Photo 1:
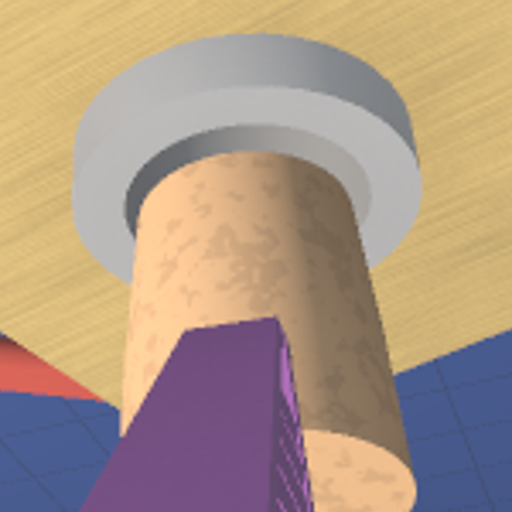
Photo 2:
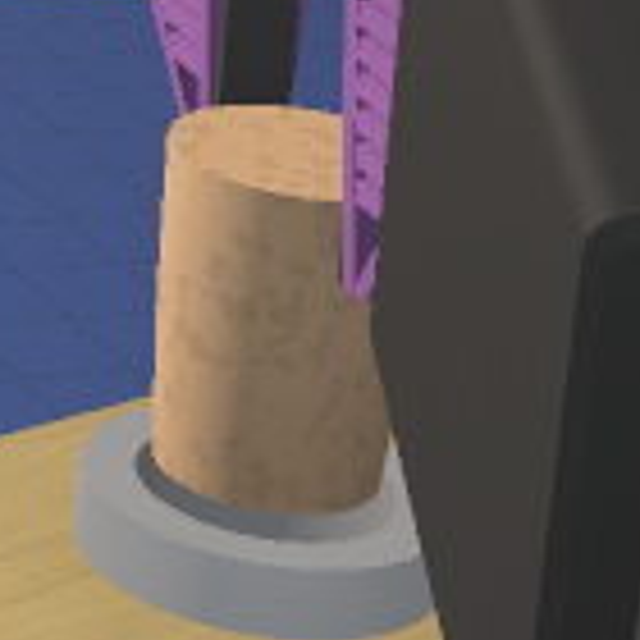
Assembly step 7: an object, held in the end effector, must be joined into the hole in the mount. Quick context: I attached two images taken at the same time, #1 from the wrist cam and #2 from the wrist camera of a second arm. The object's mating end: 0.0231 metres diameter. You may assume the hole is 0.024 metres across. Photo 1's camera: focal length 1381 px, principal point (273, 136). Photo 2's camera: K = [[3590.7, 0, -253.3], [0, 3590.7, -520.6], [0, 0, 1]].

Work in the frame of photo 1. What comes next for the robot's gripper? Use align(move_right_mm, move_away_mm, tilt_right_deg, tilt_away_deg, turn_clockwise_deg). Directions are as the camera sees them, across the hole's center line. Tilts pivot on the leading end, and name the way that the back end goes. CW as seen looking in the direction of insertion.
align(0.3, -0.1, 0, 0, 0)

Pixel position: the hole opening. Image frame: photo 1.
(248, 207)

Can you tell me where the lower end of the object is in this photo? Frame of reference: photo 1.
(246, 222)

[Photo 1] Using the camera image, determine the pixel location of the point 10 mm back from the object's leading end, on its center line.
(252, 308)

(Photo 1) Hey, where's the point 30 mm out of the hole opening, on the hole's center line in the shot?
(270, 490)

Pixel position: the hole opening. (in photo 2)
(266, 481)

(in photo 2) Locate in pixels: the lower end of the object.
(265, 463)

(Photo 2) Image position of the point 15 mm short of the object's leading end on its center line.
(285, 307)

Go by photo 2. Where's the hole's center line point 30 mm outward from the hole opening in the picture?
(307, 167)

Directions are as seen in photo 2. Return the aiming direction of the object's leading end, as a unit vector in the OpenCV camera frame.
[-0.10, 0.98, 0.16]

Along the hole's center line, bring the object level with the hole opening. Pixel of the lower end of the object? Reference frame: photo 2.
(263, 482)

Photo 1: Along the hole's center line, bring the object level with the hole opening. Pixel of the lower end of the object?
(245, 208)
